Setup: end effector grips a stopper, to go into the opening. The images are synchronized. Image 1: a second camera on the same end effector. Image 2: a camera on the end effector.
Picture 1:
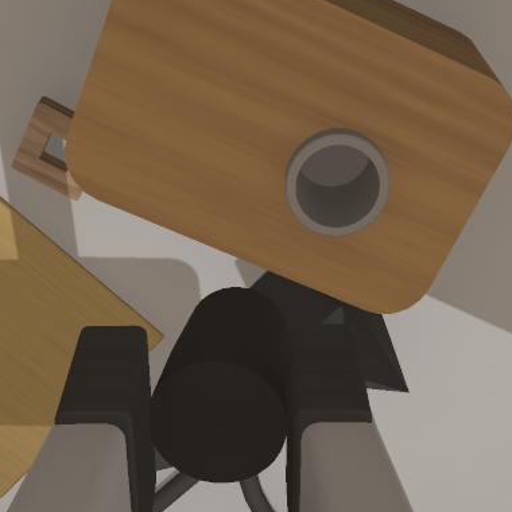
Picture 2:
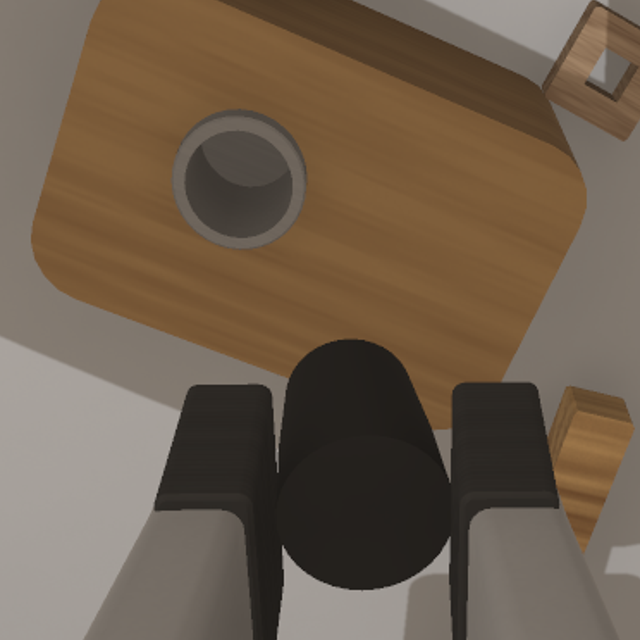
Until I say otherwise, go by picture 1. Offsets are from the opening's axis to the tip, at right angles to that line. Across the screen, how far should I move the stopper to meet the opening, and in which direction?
19.7 mm to the right
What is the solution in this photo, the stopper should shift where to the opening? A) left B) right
B
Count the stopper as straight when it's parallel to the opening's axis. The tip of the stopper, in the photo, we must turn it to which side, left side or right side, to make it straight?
left
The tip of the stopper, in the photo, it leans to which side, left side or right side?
right
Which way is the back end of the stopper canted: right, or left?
It's canted left.
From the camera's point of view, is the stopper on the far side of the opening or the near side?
The near side
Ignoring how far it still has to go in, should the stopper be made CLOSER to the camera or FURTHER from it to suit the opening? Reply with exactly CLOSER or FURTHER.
FURTHER
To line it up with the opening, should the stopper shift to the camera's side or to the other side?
the other side
